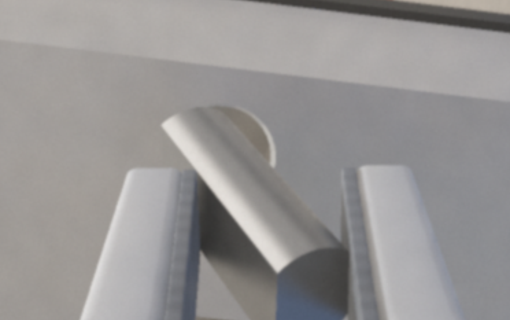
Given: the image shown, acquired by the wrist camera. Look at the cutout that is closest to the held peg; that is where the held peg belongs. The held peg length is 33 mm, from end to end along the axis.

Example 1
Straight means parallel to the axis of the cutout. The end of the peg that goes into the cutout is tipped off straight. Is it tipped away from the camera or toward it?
toward

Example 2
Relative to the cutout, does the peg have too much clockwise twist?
No.

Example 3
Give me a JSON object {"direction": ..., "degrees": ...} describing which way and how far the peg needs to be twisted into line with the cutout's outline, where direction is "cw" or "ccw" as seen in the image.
{"direction": "cw", "degrees": 9}

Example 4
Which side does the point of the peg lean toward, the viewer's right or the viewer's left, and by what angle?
The viewer's left, 30°

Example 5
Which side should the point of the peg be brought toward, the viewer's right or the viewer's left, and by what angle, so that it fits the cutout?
The viewer's right, 30°

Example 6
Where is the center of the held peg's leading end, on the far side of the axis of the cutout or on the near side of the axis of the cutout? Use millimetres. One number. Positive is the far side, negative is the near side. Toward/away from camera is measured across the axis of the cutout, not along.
-4.2

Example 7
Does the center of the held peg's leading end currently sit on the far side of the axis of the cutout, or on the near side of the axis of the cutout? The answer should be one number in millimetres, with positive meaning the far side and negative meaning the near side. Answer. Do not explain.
-4.2
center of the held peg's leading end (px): (189, 153)
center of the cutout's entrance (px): (218, 156)
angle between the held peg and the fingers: 29 deg
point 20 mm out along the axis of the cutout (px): (214, 220)
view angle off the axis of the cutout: 25 deg
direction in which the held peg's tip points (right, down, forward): [-0.47, -0.37, 0.80]

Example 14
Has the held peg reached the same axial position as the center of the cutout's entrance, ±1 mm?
no
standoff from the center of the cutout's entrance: 9.0 mm
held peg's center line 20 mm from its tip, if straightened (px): (179, 221)
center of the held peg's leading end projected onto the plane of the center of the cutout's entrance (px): (192, 128)
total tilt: 31 deg
